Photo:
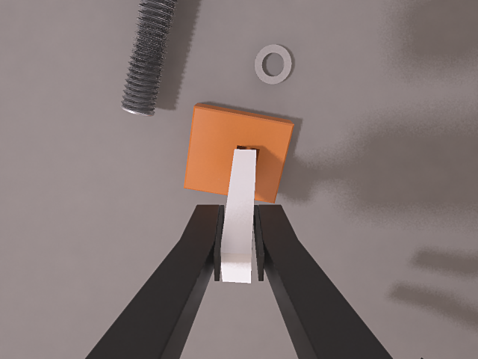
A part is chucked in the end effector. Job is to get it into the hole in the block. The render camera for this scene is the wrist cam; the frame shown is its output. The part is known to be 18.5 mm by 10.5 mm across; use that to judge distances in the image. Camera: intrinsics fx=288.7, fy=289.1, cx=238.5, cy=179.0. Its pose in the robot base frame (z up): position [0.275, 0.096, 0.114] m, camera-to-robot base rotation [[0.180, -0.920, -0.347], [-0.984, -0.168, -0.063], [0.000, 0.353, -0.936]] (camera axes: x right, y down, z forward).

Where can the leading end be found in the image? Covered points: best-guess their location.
(245, 164)
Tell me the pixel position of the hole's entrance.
(244, 165)
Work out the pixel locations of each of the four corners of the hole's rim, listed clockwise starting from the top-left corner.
(237, 145), (259, 149), (252, 184), (230, 181)
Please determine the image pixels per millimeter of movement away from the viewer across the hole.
1.9
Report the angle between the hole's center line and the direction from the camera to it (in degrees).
18°
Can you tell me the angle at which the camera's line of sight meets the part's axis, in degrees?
39°
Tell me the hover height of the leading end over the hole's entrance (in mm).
3.8 mm
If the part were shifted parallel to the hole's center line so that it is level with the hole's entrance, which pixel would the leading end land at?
(245, 162)
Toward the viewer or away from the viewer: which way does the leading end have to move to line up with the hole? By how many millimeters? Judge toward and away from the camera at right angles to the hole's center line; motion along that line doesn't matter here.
Away, 1.6 mm
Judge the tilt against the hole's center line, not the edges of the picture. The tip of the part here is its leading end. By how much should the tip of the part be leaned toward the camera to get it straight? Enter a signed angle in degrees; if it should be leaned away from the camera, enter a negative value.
-20°
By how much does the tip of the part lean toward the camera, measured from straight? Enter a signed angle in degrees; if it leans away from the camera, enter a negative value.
20°
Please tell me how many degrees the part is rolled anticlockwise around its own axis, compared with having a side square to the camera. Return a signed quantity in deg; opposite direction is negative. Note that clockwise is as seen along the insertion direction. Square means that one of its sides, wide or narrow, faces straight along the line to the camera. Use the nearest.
4
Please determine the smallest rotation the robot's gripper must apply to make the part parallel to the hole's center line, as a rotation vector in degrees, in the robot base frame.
[0, 21, 0]
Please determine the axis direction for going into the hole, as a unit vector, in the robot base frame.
[0.00, 0.00, -1.00]
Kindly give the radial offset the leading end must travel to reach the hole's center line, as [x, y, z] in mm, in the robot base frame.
[-1.6, -0.2, 0.0]
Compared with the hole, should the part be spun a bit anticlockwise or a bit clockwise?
clockwise
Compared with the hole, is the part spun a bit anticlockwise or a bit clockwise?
anticlockwise
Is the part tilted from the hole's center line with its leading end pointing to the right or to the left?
Right
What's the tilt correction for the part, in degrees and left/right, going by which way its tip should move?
6° left
